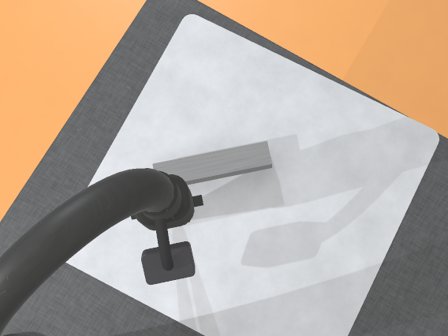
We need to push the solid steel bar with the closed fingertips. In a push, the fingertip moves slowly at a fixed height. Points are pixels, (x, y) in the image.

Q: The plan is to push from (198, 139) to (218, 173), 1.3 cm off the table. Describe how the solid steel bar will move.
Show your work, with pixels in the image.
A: In the image, it goes mostly down.
The center of mass is at (212, 165).
The push's line passes through the center of mass.
Pushing down, through the center of mass, slides it with almost no turn.
Answer: It slides along with almost no turn.
